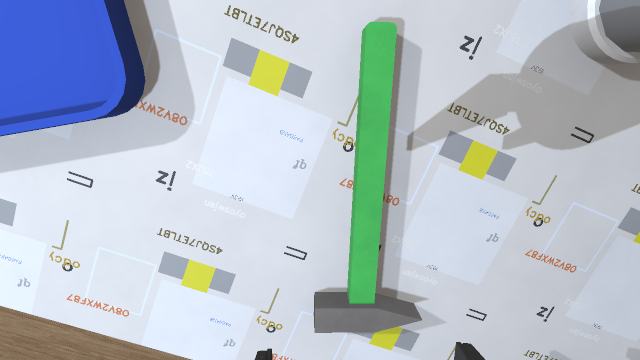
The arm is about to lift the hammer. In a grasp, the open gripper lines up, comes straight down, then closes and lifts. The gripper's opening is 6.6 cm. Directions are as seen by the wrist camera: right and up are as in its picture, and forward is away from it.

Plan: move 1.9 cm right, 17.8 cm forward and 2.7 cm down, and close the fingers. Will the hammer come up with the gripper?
Yes.

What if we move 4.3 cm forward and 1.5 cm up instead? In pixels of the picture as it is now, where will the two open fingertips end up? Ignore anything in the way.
[285, 281] and [418, 277]

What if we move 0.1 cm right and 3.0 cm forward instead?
[285, 322] and [430, 318]

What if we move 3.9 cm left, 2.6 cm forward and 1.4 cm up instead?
[191, 295] and [342, 291]

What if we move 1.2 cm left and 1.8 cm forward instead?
[251, 335] and [408, 330]

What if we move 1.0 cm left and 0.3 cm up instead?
[243, 352] and [425, 345]

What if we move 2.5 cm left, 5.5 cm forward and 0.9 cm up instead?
[239, 285] and [364, 281]
